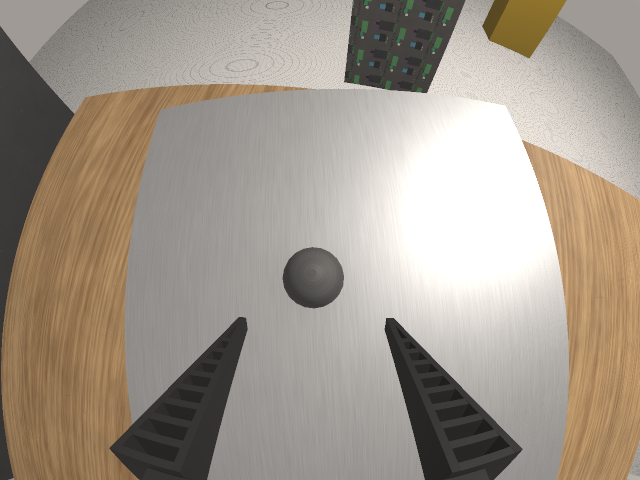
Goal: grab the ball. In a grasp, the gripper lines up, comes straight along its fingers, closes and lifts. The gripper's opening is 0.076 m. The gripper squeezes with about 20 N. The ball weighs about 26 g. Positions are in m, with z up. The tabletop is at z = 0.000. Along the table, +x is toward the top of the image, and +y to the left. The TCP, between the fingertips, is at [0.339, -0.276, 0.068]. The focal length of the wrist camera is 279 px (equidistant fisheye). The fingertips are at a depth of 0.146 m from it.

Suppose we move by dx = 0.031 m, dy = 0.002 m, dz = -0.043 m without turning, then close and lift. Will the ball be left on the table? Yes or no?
No
